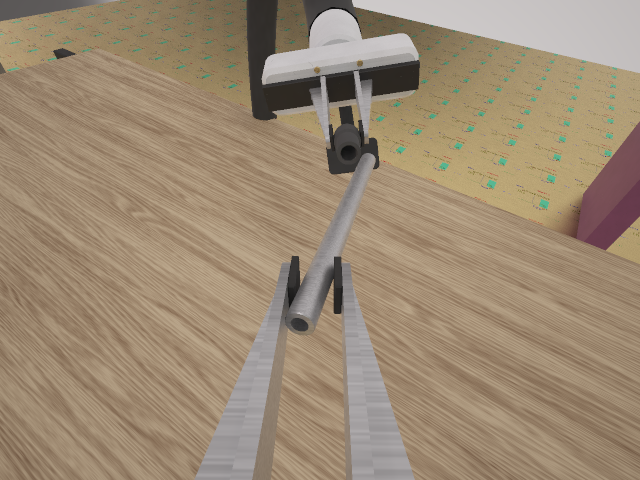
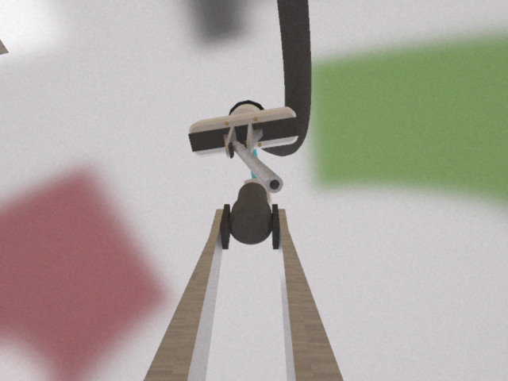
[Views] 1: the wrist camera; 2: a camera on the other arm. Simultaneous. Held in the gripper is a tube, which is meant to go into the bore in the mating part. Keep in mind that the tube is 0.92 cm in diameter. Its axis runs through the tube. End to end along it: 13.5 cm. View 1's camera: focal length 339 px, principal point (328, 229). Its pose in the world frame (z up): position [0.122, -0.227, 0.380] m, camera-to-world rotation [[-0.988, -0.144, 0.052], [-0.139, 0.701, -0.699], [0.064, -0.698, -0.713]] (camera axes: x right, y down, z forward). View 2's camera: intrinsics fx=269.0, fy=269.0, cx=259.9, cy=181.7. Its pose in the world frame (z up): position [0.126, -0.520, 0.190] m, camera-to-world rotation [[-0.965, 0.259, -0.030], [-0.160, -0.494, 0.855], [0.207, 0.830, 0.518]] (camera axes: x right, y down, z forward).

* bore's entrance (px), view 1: (348, 153)
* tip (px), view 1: (368, 160)
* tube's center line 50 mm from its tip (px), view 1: (353, 195)
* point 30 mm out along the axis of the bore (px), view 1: (351, 173)
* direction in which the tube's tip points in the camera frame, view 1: [0.24, -0.52, 0.82]
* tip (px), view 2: (274, 184)
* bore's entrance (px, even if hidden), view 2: (252, 195)
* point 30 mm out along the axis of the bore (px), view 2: (253, 177)
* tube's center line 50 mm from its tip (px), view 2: (254, 163)
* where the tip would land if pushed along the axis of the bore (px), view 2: (274, 185)
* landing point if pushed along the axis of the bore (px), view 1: (367, 159)

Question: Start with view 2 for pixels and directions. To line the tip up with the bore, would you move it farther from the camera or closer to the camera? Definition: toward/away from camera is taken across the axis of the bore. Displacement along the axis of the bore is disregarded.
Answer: farther

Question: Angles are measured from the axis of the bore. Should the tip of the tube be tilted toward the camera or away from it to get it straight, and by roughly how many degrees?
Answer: Away from the camera, 3°

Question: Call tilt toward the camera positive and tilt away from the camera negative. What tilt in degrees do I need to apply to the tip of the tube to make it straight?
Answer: -3°
